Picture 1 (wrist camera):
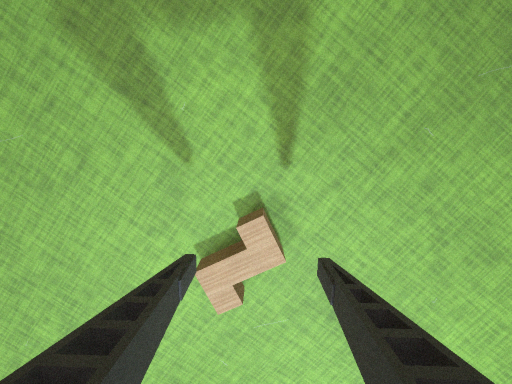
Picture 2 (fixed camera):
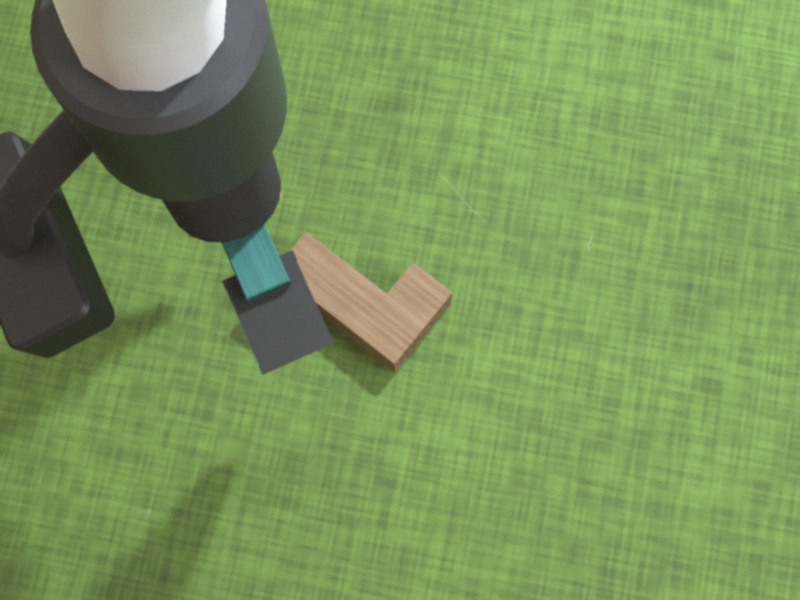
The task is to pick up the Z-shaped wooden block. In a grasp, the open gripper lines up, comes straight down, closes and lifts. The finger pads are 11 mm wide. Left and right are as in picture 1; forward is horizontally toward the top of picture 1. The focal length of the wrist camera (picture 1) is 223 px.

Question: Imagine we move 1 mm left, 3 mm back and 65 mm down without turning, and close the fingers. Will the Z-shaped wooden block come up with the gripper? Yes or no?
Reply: Yes

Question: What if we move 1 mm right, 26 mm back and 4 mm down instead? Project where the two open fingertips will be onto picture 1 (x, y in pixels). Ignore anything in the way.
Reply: (202, 300) and (315, 303)

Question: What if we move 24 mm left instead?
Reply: (154, 262) and (275, 265)

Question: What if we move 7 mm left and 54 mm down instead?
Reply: (205, 229) and (290, 231)

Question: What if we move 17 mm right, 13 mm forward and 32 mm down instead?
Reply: (232, 221) and (330, 224)
